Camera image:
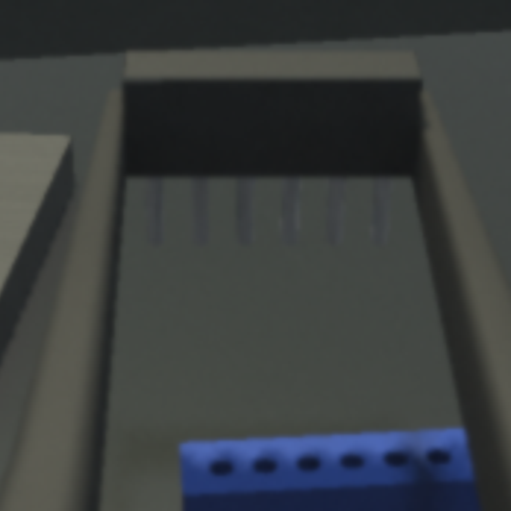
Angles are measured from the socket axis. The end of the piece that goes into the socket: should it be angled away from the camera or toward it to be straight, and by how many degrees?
Toward the camera, 3°
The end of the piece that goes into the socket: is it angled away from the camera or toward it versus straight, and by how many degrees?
Away from the camera, 3°
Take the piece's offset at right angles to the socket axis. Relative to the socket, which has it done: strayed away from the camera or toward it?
away
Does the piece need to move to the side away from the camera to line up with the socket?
No
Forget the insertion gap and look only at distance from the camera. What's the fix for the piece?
Move it toward the camera.
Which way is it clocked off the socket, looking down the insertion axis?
Clockwise
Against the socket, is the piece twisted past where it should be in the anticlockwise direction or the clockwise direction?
clockwise
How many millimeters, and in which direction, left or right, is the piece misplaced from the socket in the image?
7.5 mm, left
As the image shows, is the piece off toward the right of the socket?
No
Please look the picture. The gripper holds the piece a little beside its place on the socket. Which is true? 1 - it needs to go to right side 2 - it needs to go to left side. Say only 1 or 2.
1
